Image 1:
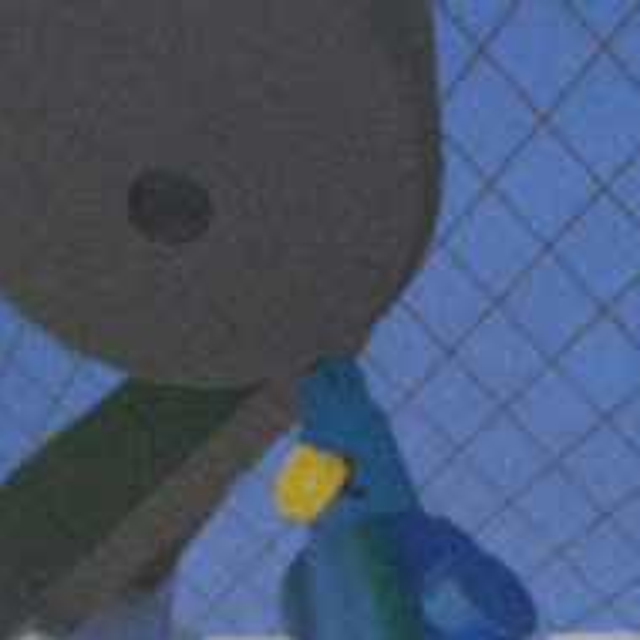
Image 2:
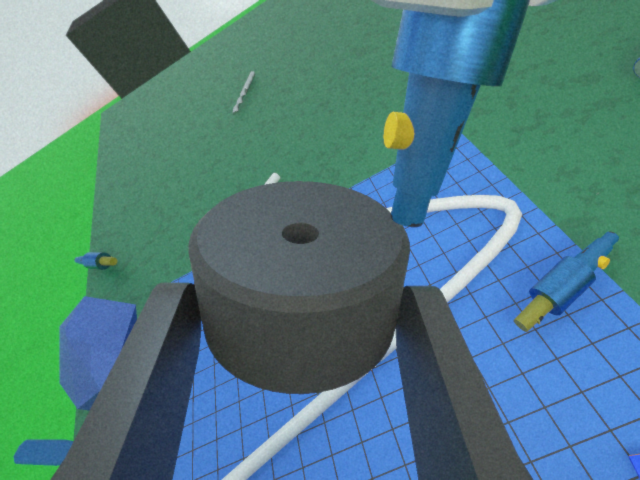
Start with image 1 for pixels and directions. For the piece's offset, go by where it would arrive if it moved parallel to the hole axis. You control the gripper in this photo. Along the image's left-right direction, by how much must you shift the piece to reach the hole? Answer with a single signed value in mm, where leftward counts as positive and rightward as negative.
+12.3 mm
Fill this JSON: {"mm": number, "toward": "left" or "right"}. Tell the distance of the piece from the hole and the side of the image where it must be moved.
{"mm": 12.3, "toward": "left"}
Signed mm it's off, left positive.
-12.3 mm
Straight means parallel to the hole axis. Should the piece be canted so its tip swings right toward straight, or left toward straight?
Right
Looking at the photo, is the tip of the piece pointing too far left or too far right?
It's pointing too far left.
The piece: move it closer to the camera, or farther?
Closer
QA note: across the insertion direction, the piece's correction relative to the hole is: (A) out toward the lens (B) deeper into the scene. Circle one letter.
A
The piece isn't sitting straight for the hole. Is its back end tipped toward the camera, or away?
Toward
